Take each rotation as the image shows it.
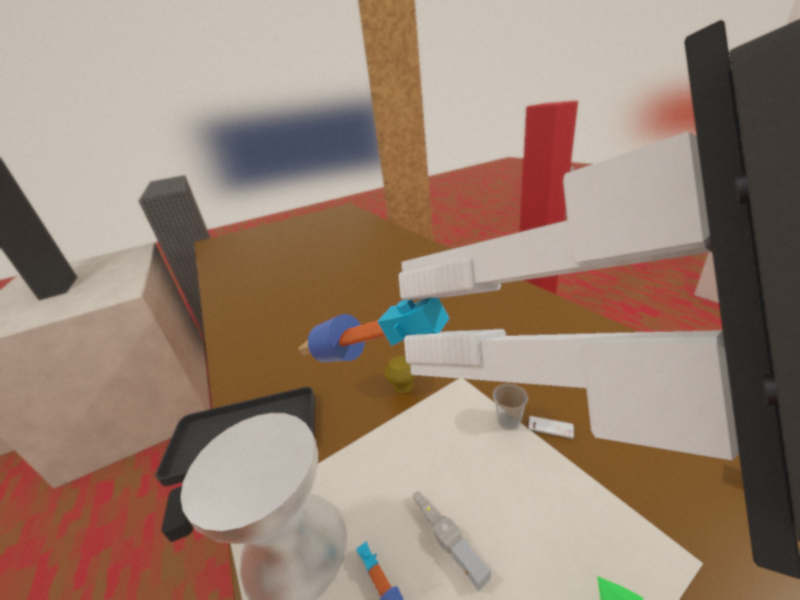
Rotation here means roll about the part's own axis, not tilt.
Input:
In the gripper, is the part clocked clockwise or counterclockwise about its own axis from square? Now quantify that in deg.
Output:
29.5° counterclockwise
